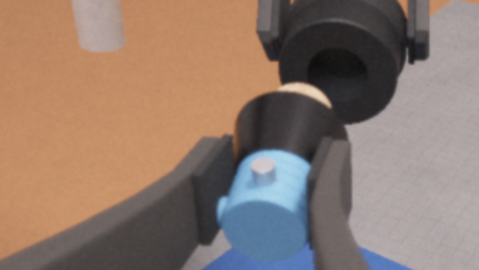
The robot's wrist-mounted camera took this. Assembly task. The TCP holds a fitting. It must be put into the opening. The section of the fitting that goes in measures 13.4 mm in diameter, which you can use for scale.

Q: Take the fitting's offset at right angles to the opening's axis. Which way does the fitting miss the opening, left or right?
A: left

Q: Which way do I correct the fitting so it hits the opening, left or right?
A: right

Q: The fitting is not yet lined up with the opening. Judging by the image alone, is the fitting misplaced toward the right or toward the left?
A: Toward the left
